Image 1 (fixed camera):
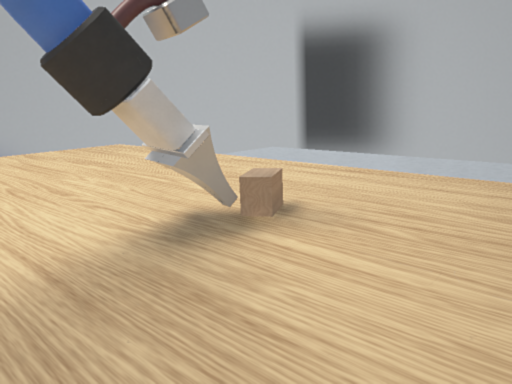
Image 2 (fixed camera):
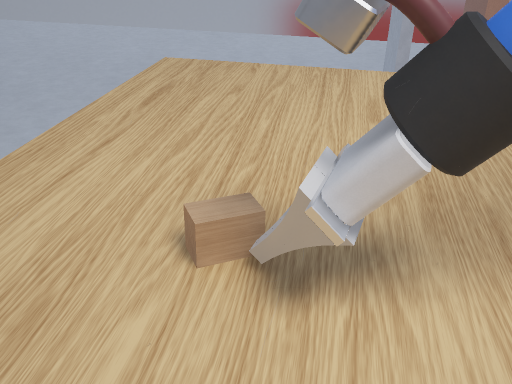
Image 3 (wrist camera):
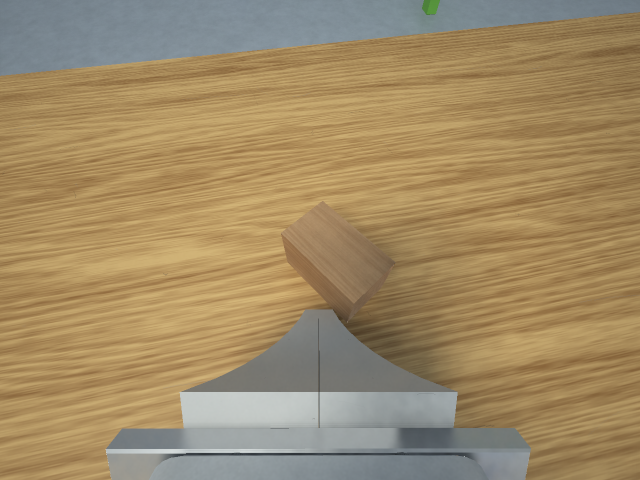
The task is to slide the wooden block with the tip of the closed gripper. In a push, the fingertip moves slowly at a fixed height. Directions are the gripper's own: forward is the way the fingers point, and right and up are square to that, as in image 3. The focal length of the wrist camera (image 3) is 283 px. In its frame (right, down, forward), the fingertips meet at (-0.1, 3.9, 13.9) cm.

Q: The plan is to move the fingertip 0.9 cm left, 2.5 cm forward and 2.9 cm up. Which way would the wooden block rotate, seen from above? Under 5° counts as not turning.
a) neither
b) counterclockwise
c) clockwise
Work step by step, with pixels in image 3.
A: The push goes from (318, 319) to (303, 250).
In image 3, it goes mostly up.
The center of mass is at (334, 262). Projected to the push's height, it's at (334, 267).
The push's line passes left of the center of mass.
Pushing up, left of the center of mass, turns it clockwise.
Answer: c
